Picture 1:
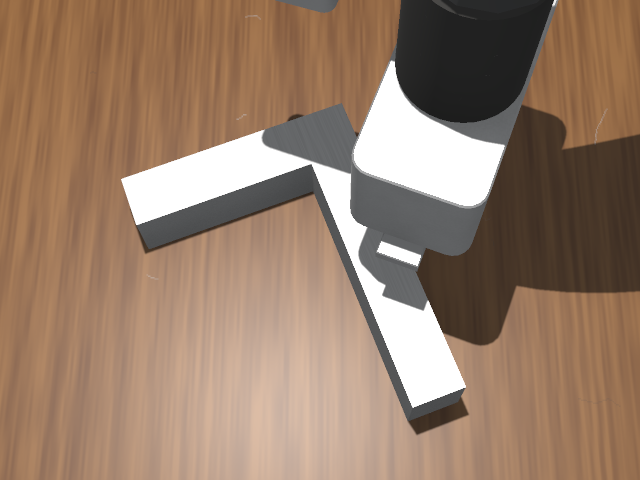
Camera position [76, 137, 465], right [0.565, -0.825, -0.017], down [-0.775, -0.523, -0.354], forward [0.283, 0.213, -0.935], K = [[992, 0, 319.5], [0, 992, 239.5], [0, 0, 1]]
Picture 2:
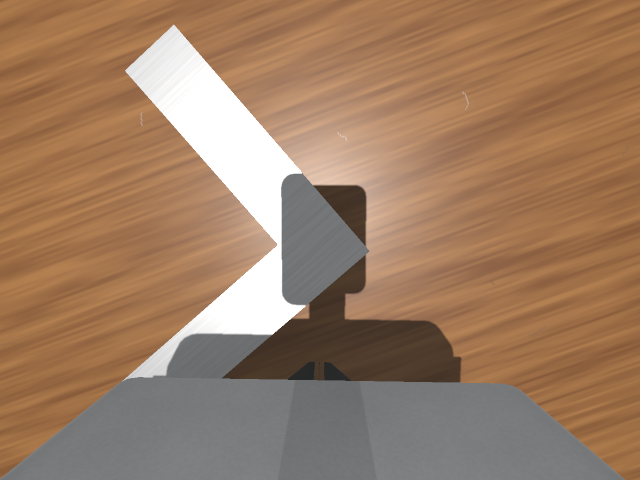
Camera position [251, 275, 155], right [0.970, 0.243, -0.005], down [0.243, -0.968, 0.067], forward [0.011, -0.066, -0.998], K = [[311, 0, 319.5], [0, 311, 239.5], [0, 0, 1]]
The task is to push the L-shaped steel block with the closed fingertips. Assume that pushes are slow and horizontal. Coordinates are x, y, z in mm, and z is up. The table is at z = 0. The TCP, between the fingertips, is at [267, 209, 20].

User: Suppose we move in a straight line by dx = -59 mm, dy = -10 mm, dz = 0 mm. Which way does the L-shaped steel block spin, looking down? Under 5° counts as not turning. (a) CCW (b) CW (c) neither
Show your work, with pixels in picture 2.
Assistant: The push goes from [319, 371] to [185, 360].
In picture 2, it goes mostly left.
The center of mass is at [226, 267].
The push's line passes below the center of mass.
Pushing left, below the center of mass, turns it clockwise.
Answer: b

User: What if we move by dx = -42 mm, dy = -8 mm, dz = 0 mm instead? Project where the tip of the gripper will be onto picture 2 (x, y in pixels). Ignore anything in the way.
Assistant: [223, 365]

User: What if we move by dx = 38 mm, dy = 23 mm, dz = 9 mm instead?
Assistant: [422, 352]
